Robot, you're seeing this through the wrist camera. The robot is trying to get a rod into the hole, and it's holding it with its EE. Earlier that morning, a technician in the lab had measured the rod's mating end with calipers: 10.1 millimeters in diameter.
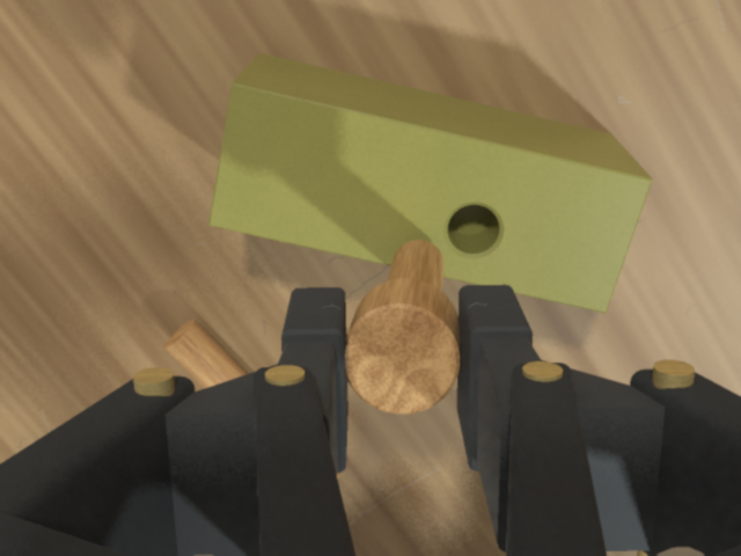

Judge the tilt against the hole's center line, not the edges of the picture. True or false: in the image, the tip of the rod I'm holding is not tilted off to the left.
True
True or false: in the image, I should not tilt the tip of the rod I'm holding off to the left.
False
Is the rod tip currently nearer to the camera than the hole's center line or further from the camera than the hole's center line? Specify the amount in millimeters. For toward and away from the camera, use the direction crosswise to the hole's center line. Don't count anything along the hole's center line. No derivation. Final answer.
Further, 4.6 mm
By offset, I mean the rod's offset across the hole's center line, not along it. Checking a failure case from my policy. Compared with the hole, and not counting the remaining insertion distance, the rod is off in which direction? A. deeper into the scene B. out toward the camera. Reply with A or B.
A
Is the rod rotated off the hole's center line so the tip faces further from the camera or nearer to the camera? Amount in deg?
Further, 6 degrees
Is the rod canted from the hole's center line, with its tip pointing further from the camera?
Yes
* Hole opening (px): (473, 230)
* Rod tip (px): (418, 264)
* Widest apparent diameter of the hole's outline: 53 px
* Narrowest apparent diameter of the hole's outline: 49 px
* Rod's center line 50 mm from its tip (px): (401, 353)
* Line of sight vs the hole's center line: 19 degrees
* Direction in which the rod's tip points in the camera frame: [0.10, -0.27, 0.96]
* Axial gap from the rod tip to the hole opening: 2.8 mm
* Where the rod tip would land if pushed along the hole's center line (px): (418, 259)
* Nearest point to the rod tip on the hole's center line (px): (474, 235)
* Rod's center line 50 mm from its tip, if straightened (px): (423, 385)
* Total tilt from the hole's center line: 7 degrees
